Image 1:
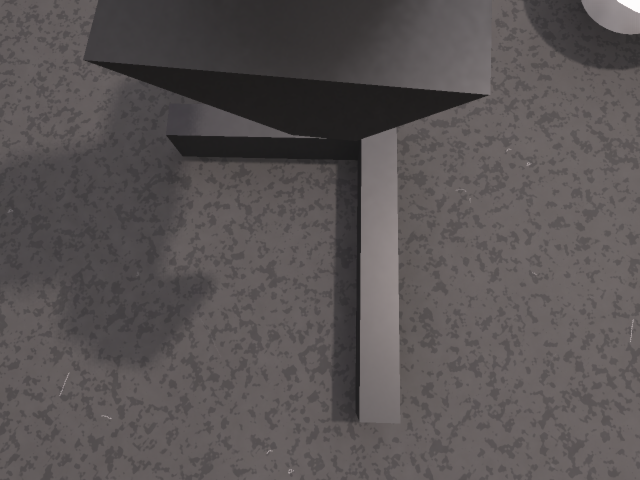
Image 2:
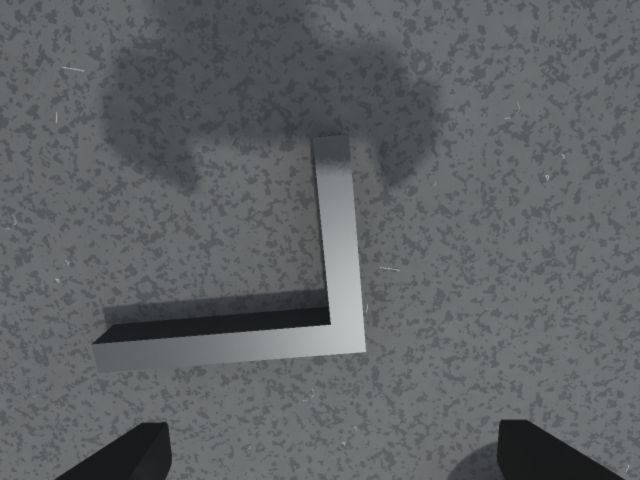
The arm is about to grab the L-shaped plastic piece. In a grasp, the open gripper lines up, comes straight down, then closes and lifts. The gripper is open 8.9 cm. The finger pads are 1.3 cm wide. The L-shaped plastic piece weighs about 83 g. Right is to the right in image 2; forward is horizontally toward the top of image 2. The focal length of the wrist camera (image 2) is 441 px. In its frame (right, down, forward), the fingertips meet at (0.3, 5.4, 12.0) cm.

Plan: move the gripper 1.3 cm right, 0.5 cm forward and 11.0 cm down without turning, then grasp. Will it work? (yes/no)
yes

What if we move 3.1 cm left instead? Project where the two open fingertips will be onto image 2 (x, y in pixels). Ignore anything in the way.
(59, 440) and (383, 438)

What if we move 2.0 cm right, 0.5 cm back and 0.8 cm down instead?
(249, 437) and (556, 435)
